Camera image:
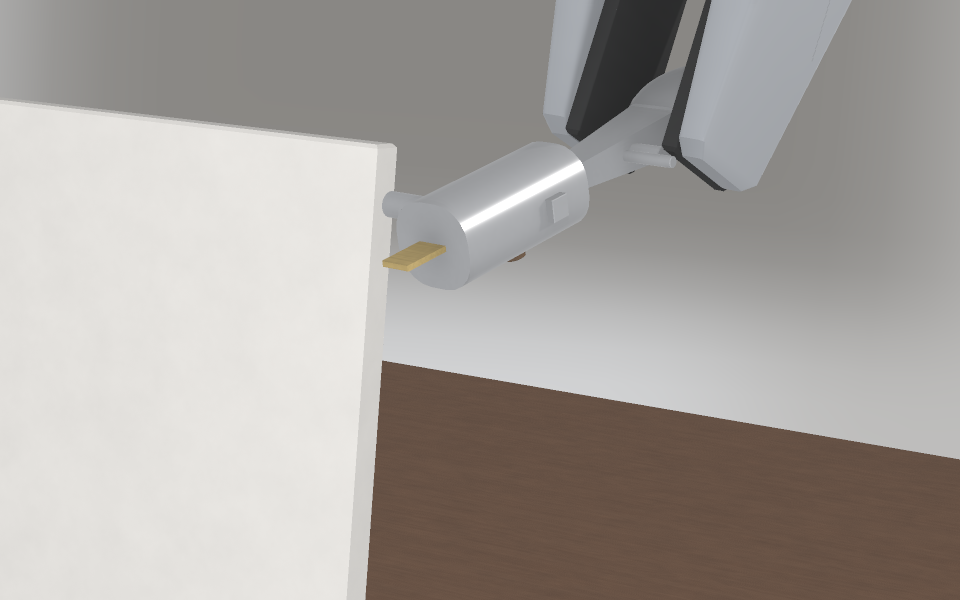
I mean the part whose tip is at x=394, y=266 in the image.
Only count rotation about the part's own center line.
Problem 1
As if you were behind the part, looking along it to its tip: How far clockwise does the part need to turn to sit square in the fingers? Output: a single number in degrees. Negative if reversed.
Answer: -5

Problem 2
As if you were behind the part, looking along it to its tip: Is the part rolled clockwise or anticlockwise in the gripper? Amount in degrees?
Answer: 5° clockwise
